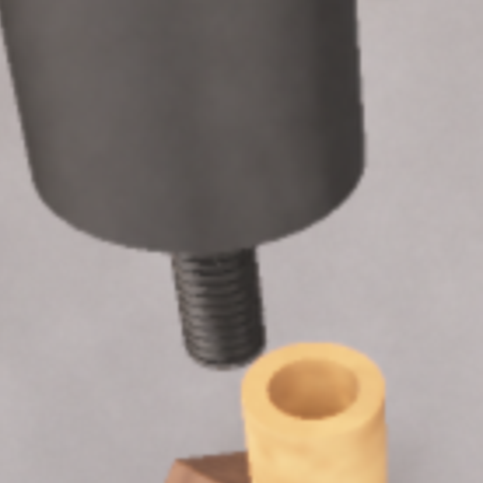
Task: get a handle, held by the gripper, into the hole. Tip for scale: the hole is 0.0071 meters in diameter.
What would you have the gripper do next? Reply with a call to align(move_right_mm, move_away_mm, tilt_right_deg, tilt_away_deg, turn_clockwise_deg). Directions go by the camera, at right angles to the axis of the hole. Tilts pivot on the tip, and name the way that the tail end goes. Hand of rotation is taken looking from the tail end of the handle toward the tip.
align(6.1, 0.1, 0, 0, 0)
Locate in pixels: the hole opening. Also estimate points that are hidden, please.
(313, 388)
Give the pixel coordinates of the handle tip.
(226, 346)
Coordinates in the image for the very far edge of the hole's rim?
(309, 358)
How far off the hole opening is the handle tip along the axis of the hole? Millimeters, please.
5 mm
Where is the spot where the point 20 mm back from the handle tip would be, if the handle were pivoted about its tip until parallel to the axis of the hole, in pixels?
(195, 100)
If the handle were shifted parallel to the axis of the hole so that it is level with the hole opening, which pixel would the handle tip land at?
(232, 395)
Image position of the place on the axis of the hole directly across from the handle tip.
(310, 339)
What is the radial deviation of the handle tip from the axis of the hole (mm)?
6 mm
